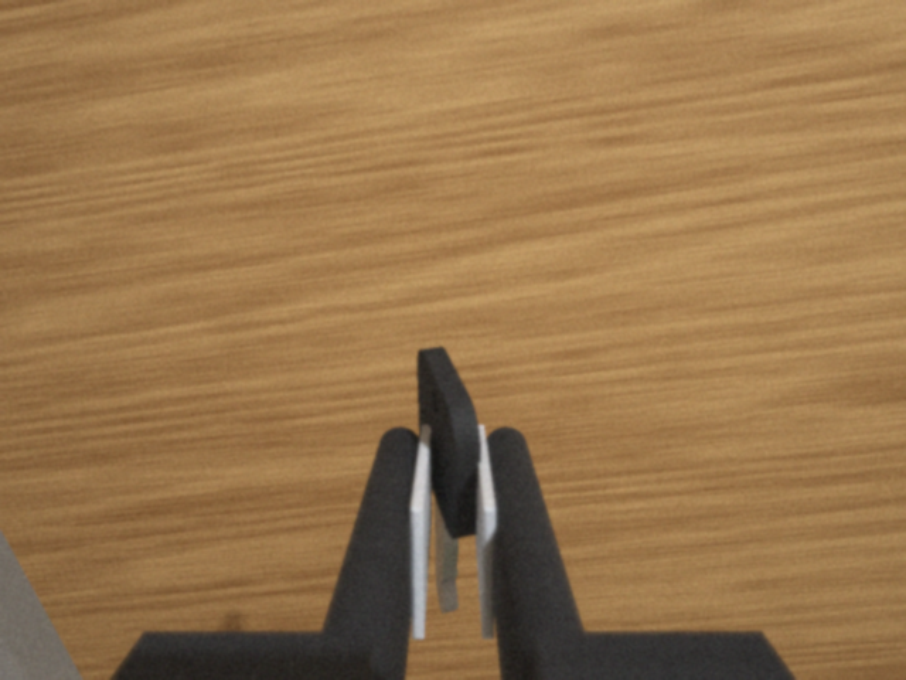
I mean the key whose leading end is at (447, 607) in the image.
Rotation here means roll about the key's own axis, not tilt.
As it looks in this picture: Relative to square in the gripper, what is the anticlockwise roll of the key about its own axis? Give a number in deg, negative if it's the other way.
15
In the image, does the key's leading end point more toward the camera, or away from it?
away
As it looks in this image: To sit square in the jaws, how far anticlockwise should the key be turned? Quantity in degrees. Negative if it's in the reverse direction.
-15
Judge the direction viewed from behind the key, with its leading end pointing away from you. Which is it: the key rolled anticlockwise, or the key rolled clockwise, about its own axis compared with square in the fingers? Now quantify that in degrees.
15° anticlockwise
